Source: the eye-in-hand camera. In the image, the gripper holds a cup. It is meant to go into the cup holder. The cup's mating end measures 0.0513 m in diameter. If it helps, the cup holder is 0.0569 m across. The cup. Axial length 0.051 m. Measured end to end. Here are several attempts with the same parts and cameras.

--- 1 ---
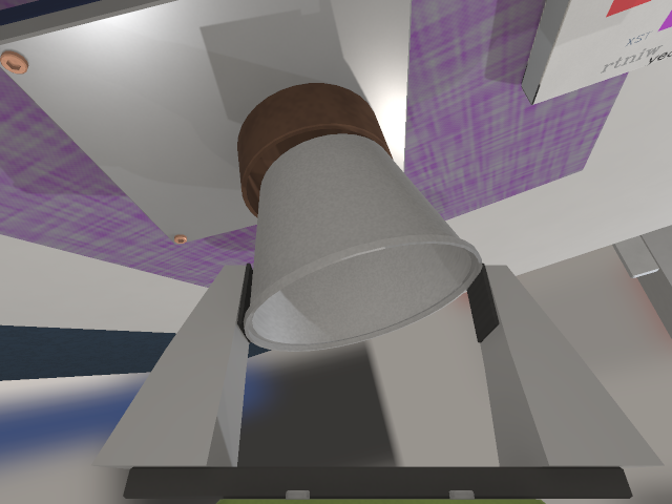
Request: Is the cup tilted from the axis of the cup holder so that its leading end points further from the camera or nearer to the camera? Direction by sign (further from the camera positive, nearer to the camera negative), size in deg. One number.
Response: -2
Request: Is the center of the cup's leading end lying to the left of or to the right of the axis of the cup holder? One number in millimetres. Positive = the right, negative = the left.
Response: 2.8
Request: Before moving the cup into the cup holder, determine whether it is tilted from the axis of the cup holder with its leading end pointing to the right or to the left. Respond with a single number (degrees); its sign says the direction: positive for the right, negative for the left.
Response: -2
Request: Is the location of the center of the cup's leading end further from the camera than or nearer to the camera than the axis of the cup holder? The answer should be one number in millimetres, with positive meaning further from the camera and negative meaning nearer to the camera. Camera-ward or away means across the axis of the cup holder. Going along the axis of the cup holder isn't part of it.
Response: -2.5

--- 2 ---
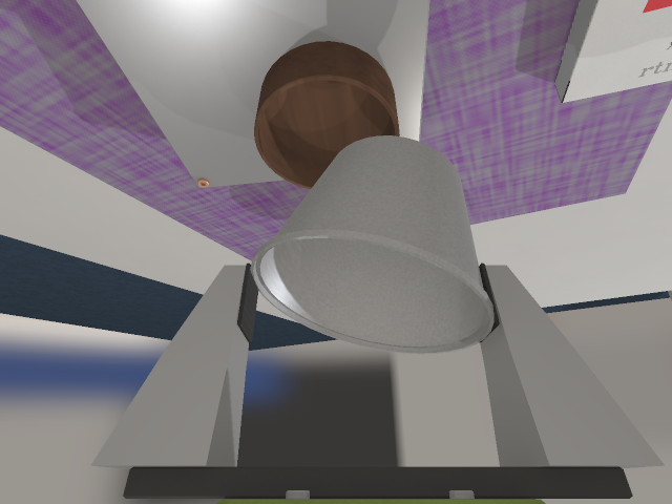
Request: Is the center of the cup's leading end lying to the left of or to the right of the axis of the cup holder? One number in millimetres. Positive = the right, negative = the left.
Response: 25.6
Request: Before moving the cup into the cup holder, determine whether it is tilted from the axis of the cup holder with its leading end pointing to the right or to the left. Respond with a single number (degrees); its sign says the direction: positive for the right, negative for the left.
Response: 15
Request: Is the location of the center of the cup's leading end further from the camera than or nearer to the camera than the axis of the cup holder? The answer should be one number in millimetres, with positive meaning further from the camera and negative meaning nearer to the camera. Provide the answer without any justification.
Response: 4.0

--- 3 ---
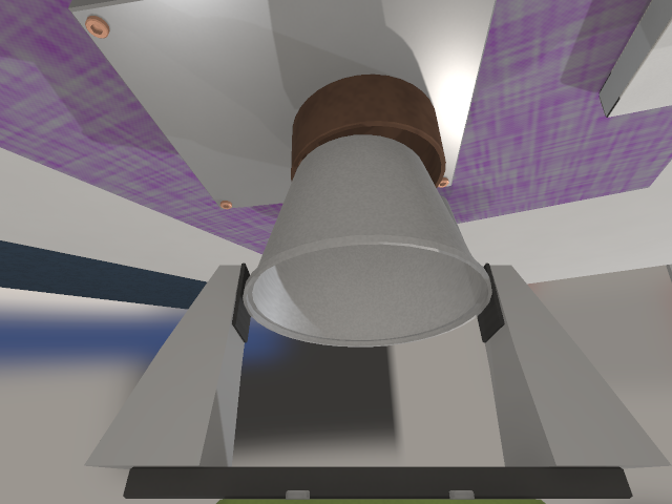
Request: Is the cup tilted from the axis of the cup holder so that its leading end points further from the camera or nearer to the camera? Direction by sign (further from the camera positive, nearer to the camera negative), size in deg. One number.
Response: 6
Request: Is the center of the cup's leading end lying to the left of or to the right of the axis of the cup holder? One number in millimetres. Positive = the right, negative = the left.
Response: -3.2
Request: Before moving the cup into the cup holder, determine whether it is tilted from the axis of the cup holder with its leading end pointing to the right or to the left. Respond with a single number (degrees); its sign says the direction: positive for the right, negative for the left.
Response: 1

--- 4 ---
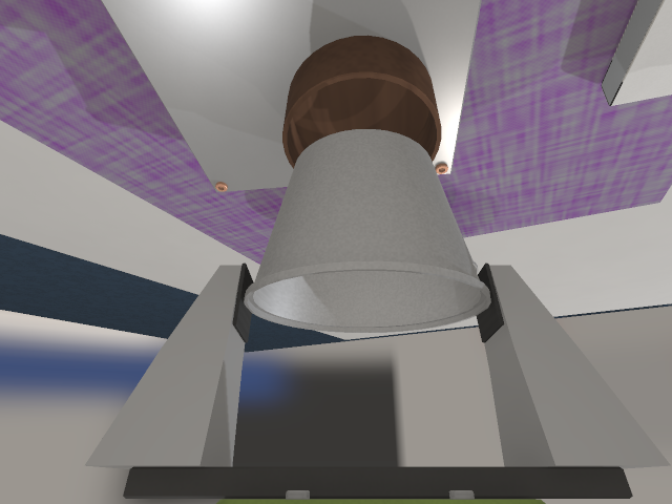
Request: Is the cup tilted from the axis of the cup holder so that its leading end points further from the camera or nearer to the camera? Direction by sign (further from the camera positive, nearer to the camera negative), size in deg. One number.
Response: -10
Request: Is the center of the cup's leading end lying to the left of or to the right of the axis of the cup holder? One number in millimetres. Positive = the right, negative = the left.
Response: 0.2
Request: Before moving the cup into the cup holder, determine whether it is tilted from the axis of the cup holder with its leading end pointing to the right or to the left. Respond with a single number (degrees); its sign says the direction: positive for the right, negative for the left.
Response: 1
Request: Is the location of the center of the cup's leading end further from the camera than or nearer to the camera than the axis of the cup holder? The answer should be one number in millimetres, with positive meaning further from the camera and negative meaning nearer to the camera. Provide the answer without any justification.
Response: 3.7

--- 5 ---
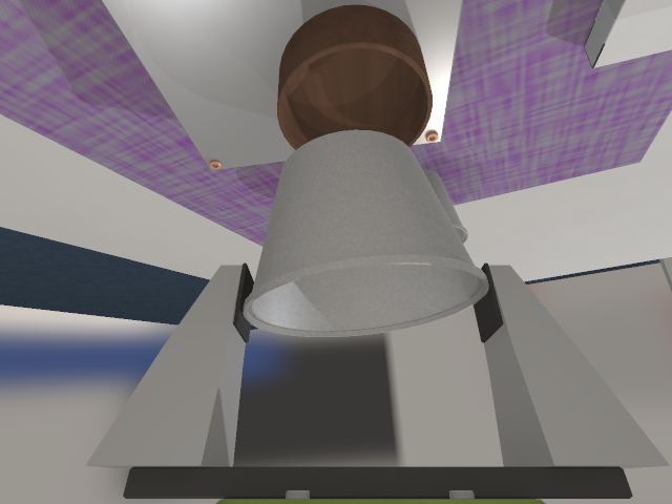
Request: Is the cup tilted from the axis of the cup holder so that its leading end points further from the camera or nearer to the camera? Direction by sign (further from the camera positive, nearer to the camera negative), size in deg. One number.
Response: -4
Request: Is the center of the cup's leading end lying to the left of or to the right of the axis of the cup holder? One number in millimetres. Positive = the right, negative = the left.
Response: -4.2
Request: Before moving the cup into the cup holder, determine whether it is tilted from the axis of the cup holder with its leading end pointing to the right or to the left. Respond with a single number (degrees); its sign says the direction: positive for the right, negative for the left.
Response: -2
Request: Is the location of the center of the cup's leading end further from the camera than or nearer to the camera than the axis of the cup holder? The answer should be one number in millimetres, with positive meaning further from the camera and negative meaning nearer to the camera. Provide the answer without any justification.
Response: 7.1

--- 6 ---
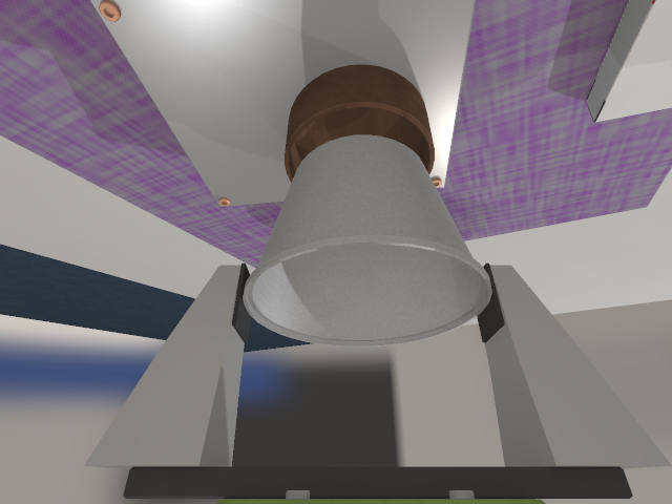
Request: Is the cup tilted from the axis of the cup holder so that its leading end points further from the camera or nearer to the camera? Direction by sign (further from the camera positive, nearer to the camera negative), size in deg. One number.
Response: 0
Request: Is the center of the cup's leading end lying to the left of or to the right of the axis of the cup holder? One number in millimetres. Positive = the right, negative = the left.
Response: 0.0
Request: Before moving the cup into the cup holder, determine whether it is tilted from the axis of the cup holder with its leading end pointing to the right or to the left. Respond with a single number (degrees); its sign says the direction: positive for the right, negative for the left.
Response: 0
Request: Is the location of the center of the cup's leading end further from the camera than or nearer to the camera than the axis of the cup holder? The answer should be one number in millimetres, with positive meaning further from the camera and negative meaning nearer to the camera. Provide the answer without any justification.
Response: 0.0

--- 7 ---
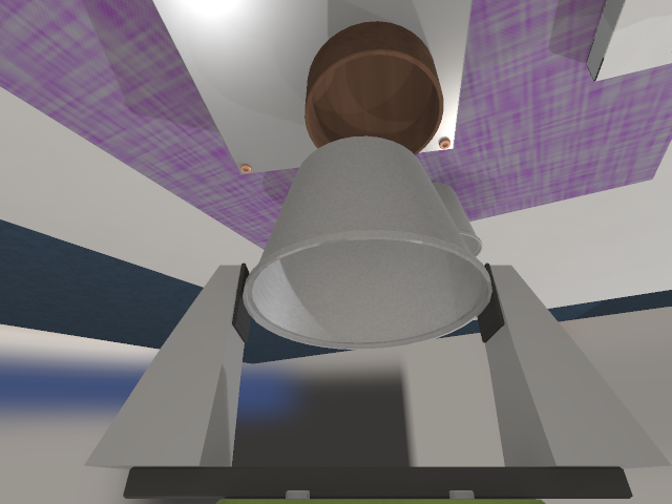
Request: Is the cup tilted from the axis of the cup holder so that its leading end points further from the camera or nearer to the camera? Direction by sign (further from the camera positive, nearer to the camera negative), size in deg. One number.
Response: 0
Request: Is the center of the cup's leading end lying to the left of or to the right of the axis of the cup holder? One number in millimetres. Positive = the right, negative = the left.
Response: -7.5
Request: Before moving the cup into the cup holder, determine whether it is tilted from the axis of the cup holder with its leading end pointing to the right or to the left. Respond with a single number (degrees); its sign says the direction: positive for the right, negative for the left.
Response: 0
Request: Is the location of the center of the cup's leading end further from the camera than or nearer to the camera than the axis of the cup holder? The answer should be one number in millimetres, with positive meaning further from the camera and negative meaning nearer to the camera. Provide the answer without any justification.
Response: 4.4

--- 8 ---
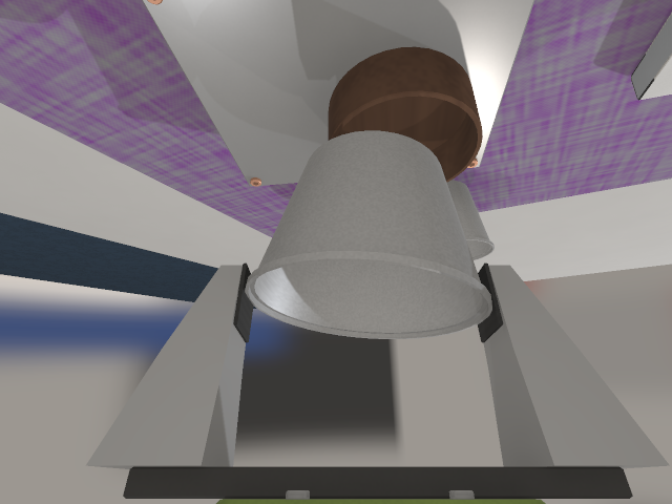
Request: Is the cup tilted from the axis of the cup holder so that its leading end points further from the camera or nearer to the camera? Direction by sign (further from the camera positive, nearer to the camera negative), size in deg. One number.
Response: 1
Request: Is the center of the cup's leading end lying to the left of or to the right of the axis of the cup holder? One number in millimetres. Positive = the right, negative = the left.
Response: -12.7
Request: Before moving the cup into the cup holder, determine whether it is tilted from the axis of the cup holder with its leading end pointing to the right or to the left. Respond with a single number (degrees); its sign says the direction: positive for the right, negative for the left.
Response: 6
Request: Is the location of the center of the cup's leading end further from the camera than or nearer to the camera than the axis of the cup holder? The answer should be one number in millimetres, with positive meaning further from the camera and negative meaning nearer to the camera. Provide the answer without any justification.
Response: -3.9
